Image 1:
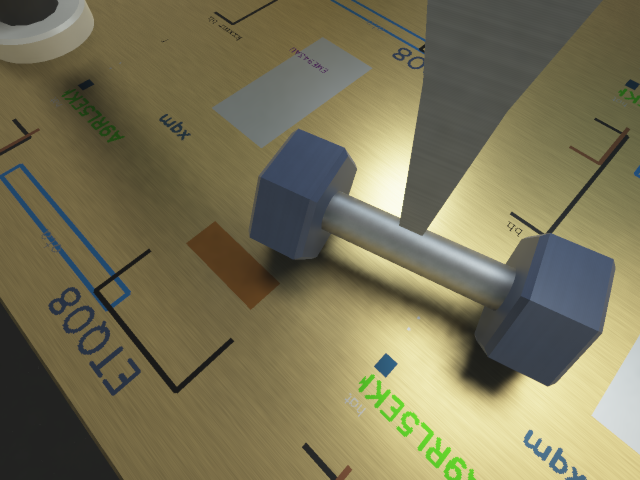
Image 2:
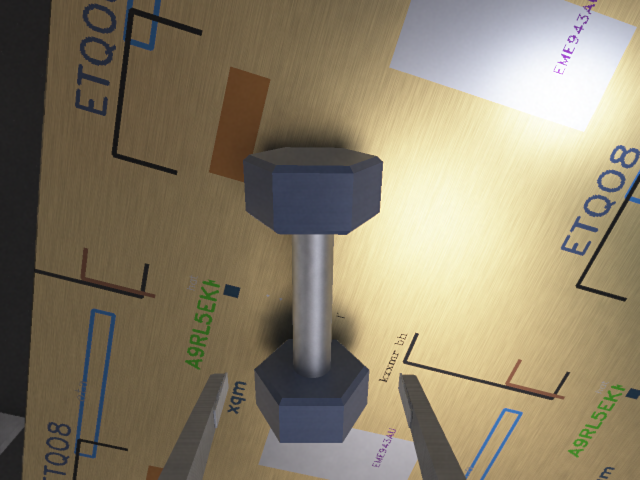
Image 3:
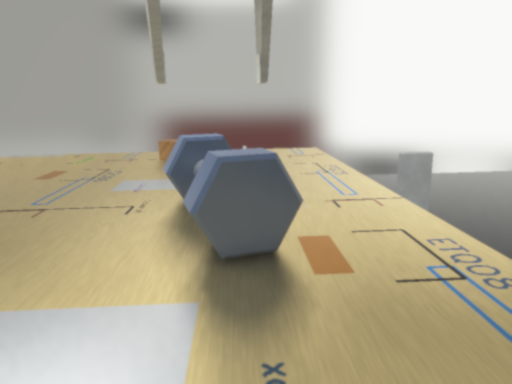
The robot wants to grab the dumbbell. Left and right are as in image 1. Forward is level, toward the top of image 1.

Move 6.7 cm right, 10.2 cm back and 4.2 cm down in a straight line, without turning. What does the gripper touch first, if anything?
Nothing
